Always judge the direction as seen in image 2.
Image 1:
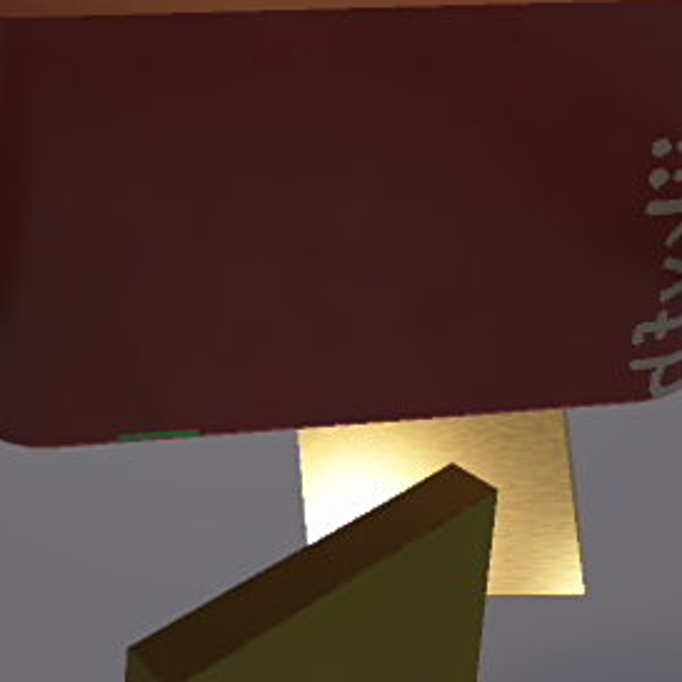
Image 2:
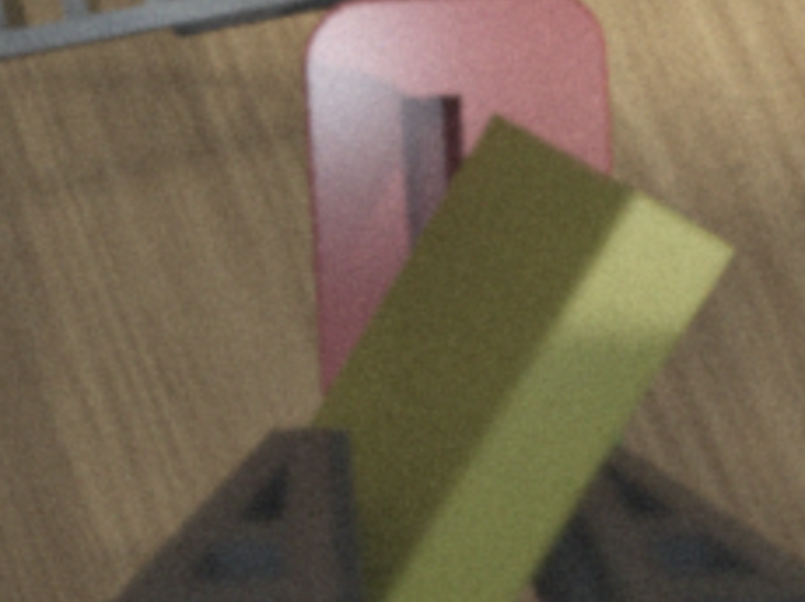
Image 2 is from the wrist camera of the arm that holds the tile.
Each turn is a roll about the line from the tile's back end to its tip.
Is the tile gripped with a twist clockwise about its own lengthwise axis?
Yes
